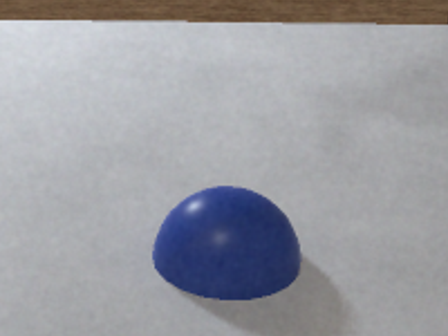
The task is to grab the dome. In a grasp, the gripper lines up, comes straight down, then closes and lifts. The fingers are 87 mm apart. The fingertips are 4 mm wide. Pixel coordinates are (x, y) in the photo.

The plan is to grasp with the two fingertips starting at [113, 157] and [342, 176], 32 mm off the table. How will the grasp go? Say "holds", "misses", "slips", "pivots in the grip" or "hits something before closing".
misses
